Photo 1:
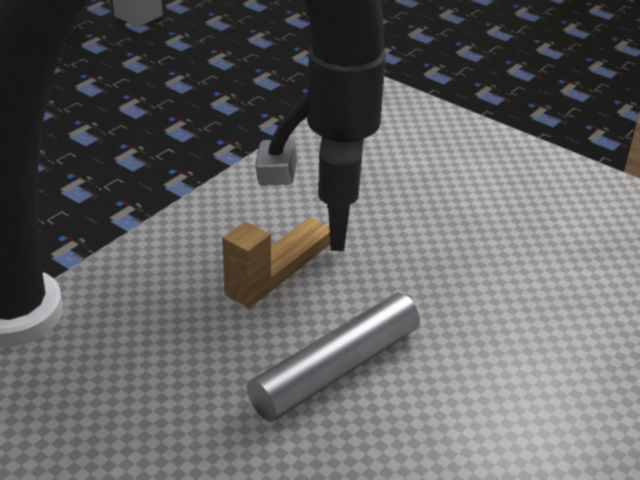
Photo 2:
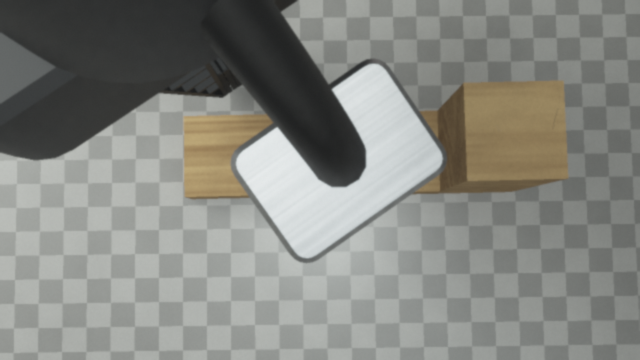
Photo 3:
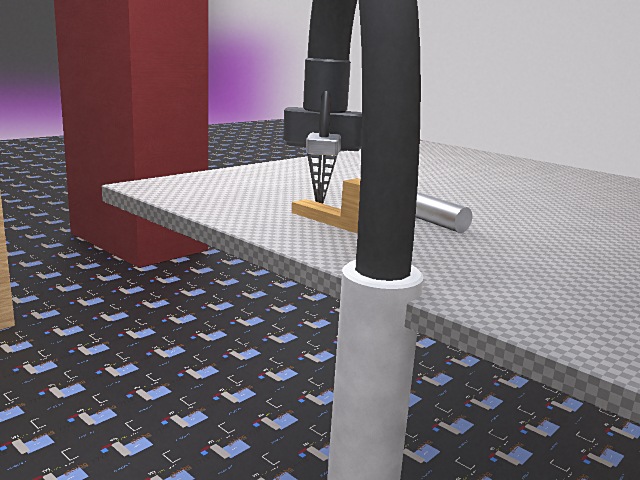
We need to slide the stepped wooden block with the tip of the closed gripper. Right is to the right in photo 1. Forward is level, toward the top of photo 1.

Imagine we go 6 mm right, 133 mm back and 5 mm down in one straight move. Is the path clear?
No.
